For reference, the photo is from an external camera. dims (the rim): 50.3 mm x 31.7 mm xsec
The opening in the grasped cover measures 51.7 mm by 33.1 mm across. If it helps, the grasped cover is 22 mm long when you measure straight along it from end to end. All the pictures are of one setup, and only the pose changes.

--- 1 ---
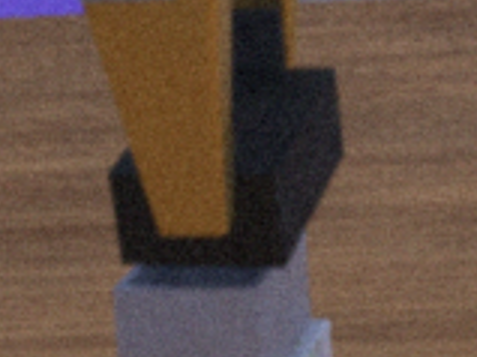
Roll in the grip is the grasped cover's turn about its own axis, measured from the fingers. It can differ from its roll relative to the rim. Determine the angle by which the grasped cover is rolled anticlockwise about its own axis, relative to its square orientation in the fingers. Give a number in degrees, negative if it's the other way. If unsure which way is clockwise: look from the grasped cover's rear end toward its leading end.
-3
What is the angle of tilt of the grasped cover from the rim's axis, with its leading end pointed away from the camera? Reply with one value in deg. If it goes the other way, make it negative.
12
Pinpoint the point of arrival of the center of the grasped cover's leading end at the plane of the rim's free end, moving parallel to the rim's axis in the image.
(241, 255)
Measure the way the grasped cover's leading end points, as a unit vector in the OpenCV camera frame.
[0.09, 0.93, 0.35]

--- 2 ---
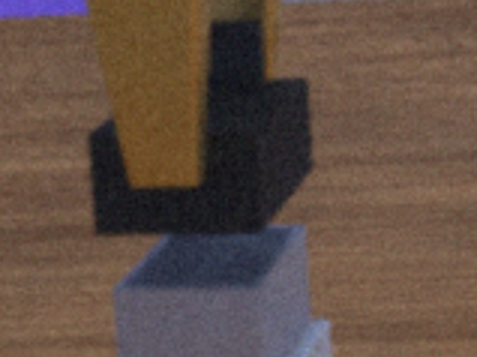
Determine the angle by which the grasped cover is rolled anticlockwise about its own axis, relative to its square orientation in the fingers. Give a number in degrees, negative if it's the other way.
0
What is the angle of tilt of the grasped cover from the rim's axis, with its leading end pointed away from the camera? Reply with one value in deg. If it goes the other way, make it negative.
0
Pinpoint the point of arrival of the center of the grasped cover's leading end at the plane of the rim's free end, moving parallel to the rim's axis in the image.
(213, 255)
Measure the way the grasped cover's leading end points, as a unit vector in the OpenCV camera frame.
[0.05, 0.99, 0.15]

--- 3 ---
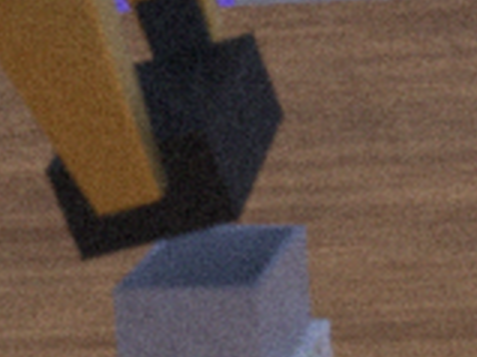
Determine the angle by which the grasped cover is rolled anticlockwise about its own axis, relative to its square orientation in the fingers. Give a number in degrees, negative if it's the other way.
0
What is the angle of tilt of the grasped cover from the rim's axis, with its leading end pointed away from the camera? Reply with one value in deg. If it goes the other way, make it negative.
7
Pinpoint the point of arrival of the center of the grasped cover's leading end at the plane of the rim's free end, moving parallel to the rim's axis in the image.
(192, 257)
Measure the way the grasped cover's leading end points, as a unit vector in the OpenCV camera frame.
[0.31, 0.90, 0.29]

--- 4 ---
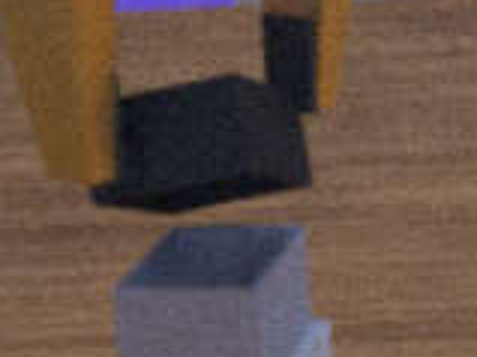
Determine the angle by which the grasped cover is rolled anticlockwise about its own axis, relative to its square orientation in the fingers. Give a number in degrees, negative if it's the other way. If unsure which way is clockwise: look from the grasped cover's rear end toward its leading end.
29
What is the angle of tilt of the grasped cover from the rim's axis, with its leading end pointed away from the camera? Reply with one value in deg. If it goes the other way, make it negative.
-20
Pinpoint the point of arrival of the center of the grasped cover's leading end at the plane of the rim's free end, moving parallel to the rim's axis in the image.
(211, 245)
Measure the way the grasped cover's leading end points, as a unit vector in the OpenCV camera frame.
[0.19, 0.97, -0.18]

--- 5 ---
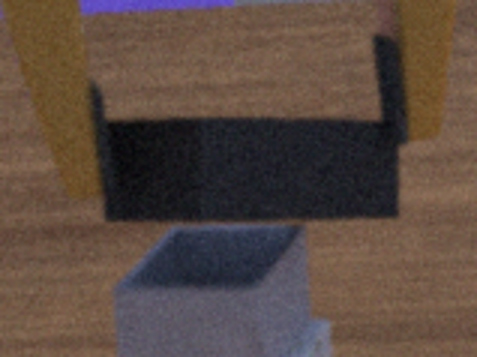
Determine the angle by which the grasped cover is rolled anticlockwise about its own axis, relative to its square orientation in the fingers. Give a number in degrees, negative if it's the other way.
28
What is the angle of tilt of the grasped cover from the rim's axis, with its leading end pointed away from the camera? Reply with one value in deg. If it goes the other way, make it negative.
-14
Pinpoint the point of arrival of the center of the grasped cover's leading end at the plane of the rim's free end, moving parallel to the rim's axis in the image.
(254, 257)
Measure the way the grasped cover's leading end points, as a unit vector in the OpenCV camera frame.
[0.01, 1.00, -0.10]

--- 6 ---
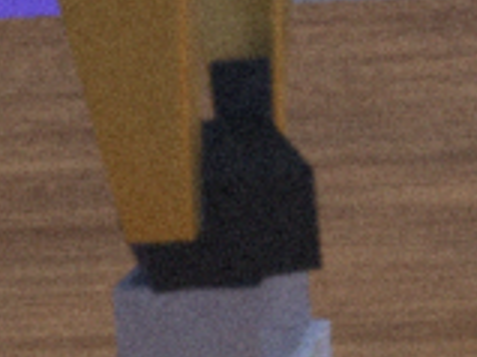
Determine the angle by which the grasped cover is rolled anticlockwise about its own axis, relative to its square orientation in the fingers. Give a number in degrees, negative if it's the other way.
24
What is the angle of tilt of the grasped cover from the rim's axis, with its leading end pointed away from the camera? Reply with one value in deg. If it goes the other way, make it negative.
2
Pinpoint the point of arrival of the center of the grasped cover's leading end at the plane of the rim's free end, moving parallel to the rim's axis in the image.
(217, 261)
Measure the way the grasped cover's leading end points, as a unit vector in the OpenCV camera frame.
[0.08, 0.98, 0.18]

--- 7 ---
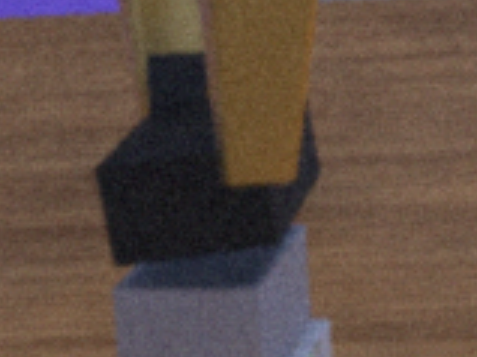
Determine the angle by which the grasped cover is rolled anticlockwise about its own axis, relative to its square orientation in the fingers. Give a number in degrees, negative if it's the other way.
-27
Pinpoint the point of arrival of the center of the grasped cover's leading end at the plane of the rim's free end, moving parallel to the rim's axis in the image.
(225, 254)
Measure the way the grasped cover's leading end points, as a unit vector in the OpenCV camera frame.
[0.18, 0.97, 0.16]

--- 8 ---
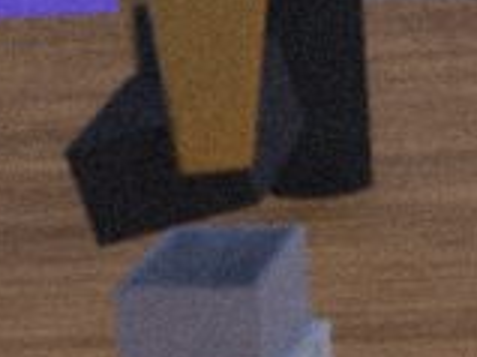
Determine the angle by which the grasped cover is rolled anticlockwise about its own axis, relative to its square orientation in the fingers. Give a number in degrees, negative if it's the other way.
-21
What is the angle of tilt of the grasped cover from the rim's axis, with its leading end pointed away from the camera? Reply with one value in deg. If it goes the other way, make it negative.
1
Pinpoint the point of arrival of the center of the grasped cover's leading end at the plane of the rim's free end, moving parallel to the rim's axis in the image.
(212, 266)
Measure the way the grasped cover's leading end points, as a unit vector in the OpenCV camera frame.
[0.30, 0.93, 0.19]
